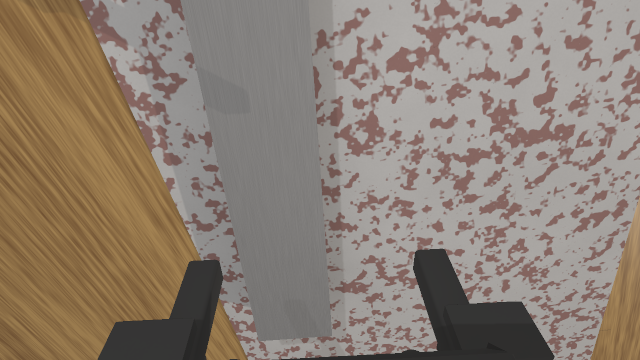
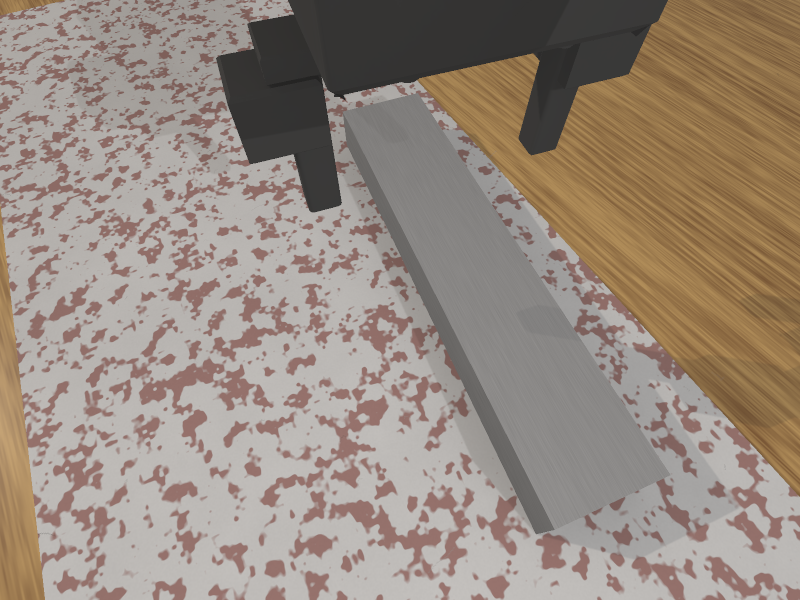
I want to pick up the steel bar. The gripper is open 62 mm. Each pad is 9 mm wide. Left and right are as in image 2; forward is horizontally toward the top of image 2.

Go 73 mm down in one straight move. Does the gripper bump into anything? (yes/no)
yes
